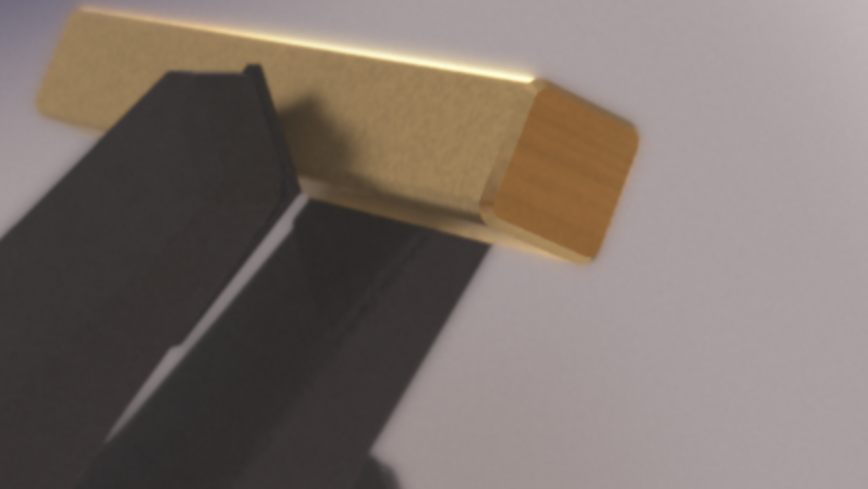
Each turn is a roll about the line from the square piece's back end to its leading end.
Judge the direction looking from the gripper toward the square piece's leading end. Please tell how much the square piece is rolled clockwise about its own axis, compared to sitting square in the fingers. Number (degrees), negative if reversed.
-22.5

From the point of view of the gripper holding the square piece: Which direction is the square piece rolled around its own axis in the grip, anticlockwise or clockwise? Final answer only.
Anticlockwise

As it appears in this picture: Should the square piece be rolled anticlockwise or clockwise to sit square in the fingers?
Anticlockwise

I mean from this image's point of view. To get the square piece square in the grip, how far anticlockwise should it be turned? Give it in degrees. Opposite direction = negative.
22.5

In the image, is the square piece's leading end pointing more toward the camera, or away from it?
Toward
